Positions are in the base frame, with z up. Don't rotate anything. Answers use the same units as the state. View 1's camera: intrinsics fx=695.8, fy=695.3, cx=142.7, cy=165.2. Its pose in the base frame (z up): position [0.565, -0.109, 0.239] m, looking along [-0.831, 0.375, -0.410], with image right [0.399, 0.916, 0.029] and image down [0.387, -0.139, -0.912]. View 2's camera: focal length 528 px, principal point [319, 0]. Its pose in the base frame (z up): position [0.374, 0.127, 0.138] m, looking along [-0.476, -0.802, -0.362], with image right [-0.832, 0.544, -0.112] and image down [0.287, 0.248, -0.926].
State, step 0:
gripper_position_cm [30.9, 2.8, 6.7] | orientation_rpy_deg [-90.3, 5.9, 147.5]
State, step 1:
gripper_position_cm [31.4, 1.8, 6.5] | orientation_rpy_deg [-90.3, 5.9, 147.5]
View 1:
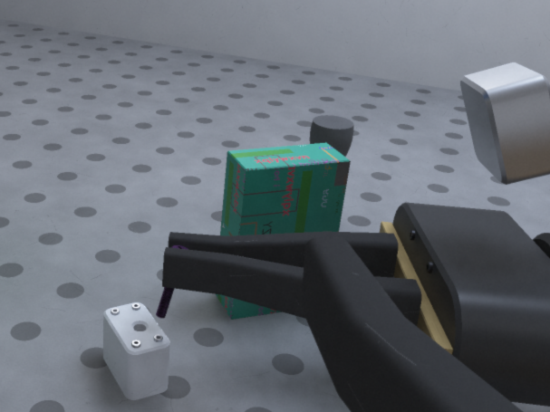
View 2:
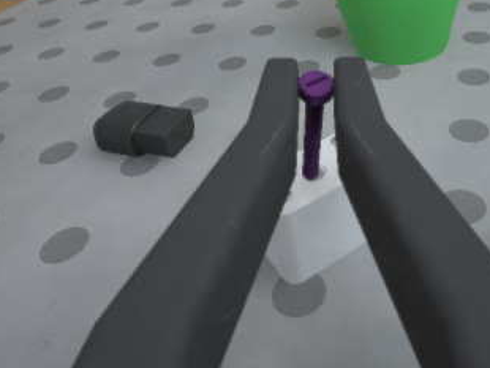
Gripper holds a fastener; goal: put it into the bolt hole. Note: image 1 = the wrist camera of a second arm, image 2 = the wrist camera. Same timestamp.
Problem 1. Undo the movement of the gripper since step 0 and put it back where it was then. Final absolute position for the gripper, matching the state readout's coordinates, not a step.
[30.9, 2.8, 6.7]
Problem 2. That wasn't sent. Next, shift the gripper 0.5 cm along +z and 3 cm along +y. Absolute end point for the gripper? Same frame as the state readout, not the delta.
[31.4, 4.8, 7.0]
